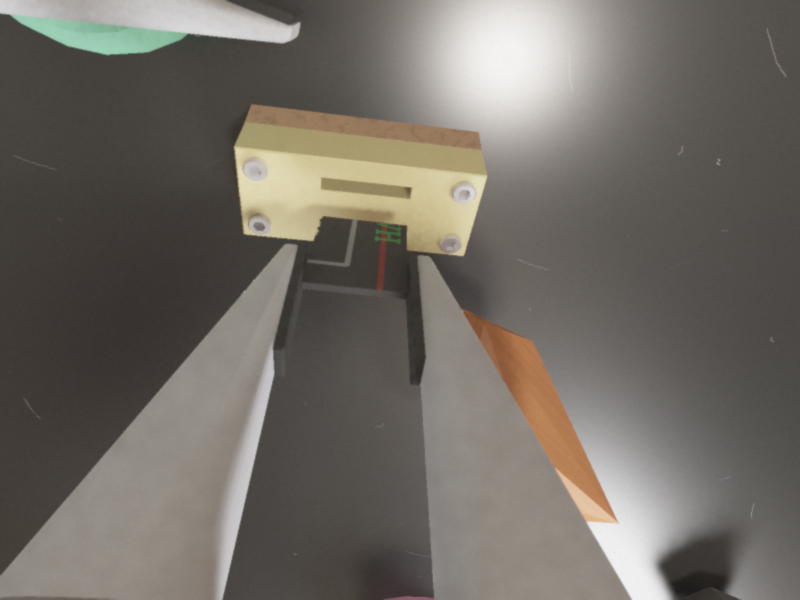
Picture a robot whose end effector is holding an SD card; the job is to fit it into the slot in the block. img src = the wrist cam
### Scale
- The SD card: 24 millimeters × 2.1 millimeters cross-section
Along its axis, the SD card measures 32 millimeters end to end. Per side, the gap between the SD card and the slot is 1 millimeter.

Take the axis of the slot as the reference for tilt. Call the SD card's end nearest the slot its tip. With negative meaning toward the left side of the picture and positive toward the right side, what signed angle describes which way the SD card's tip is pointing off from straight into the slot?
+2°

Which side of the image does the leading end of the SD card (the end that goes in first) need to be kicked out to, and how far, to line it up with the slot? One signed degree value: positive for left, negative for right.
2°

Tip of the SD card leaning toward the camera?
No

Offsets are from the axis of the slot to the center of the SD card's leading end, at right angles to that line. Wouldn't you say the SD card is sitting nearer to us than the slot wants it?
No

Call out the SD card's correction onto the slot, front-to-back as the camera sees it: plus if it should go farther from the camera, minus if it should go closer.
-4.6 mm

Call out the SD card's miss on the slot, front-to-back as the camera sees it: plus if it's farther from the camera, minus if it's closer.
+4.6 mm
